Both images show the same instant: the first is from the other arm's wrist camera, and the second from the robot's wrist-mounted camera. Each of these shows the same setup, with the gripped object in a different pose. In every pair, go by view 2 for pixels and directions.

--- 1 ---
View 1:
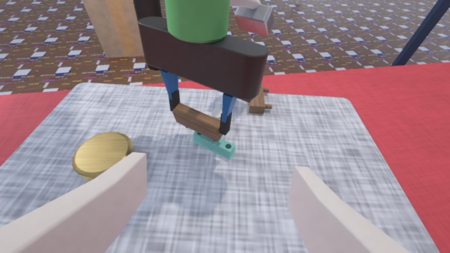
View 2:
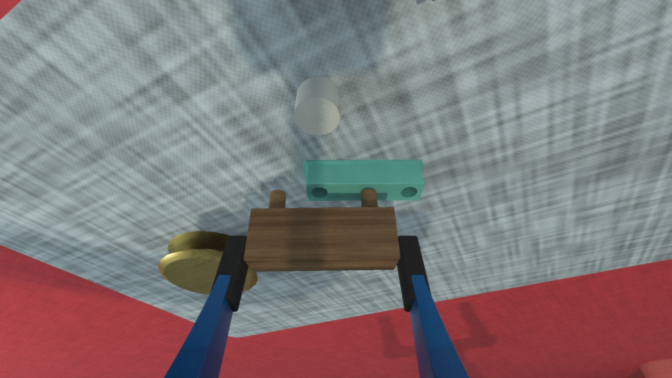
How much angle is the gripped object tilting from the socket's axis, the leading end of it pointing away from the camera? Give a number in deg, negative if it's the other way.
-10

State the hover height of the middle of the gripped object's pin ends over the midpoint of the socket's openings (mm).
1 mm

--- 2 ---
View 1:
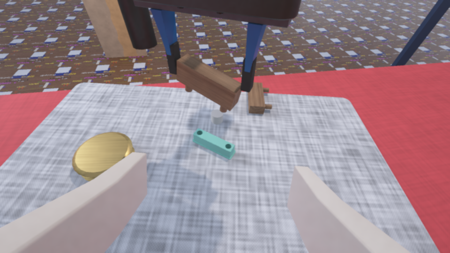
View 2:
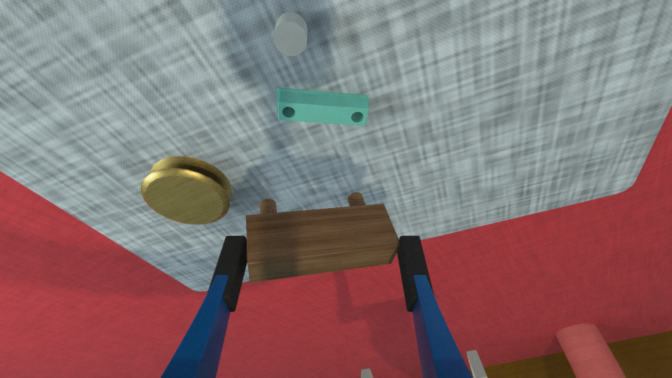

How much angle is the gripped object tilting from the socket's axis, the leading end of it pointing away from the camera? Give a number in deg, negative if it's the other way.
-1

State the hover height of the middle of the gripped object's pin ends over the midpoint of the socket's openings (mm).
74 mm
